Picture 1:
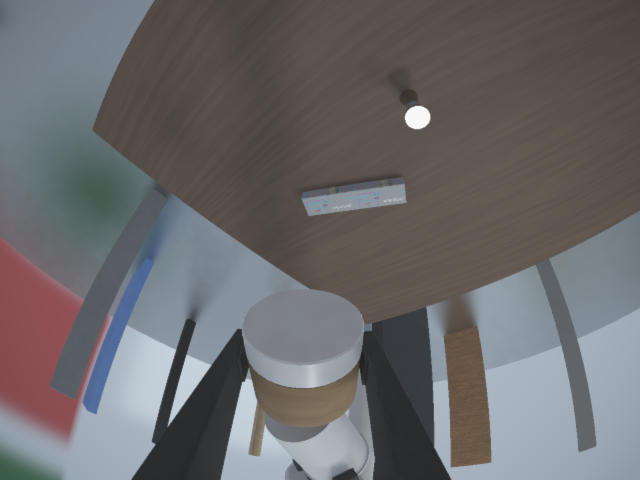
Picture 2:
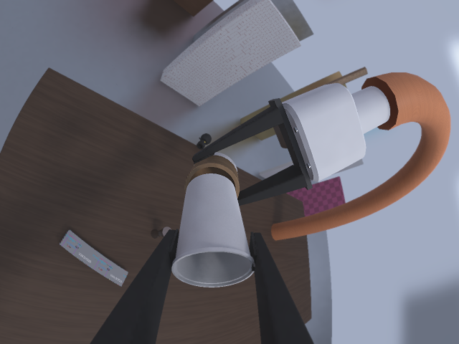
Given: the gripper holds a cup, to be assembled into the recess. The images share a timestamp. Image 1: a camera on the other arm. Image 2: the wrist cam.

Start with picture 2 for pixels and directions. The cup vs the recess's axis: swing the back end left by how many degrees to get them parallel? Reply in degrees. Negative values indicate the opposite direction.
8
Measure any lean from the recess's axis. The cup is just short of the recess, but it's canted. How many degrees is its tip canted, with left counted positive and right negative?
+8°
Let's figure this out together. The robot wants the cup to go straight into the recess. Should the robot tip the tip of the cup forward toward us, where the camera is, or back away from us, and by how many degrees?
Back away from us, 17 degrees.
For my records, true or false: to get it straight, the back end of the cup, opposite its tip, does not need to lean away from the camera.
True
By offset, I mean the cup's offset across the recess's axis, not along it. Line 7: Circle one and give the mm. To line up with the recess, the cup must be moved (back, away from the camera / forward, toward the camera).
Back, away from the camera, 4.3 mm
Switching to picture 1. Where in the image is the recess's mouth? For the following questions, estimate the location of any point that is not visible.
[305, 386]
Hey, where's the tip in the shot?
[298, 409]
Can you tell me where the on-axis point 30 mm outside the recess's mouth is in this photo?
[306, 419]
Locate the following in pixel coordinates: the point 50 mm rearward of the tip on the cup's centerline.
[327, 446]
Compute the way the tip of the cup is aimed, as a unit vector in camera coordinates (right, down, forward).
[-0.31, -0.88, -0.37]
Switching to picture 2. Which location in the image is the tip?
[210, 193]
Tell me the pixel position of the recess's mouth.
[211, 189]
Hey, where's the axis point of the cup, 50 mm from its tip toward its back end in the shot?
[212, 248]
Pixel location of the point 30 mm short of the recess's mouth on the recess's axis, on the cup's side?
[208, 206]
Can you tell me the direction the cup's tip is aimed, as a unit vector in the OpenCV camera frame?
[-0.09, -0.56, 0.82]
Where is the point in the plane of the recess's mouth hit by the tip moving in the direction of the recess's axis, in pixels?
[212, 185]
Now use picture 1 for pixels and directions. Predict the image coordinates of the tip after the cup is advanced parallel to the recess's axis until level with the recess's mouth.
[297, 390]
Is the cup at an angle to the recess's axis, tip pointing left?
Yes
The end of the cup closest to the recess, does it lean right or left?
It leans left.
